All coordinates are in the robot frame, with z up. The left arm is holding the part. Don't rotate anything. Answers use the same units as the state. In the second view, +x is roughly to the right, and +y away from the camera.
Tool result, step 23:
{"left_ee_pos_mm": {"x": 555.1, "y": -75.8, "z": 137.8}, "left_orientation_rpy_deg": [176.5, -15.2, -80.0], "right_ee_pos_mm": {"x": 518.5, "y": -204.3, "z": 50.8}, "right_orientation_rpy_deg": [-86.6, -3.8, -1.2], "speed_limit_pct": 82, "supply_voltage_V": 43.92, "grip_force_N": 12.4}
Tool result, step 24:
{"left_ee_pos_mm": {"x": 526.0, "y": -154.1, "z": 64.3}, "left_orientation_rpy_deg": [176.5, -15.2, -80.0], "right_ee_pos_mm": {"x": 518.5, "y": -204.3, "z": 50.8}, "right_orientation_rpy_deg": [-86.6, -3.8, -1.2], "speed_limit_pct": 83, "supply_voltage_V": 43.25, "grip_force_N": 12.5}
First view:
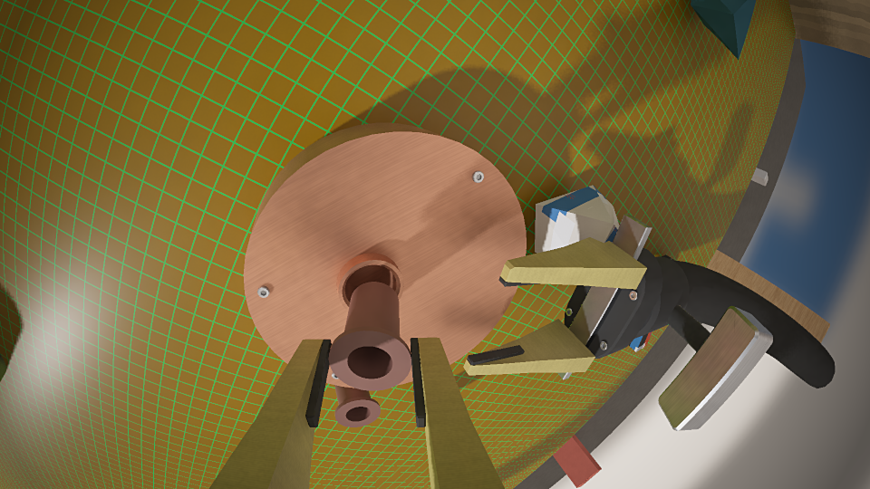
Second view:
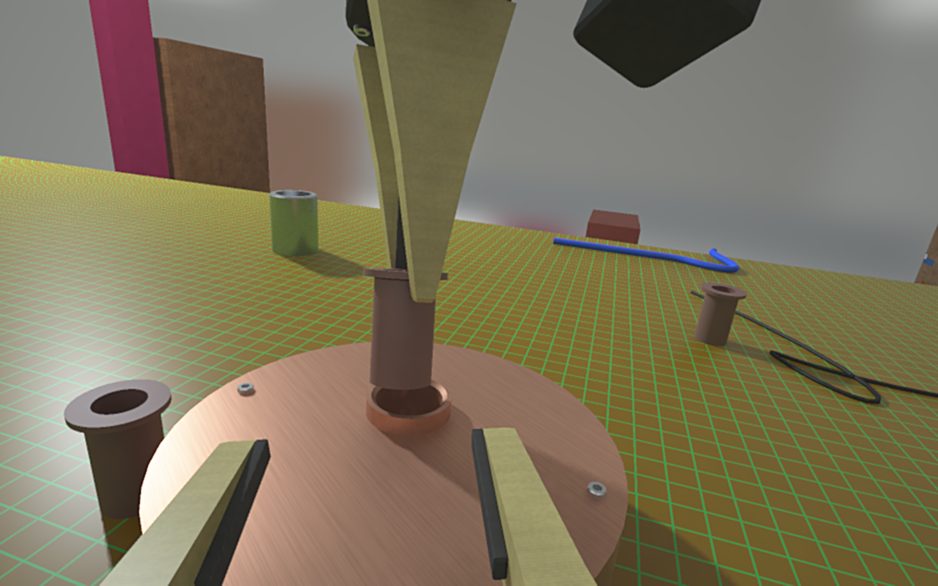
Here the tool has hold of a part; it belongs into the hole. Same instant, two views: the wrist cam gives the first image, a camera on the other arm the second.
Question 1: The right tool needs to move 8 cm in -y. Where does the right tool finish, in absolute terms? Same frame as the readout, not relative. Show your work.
Now at {"x": 518.5, "y": -204.3, "z": 50.8}
Move by {"x": 0.0, "y": -80.0, "z": 0.0}
x: 518.5 + 0.0 = 518.5
y: -204.3 - 80.0 = -284.3
z: 50.8 + 0.0 = 50.8
Answer: {"x": 518.5, "y": -284.3, "z": 50.8}
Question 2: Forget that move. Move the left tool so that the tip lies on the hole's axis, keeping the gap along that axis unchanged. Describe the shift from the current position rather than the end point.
{"x": 2.8, "y": 0.5, "z": 0.0}
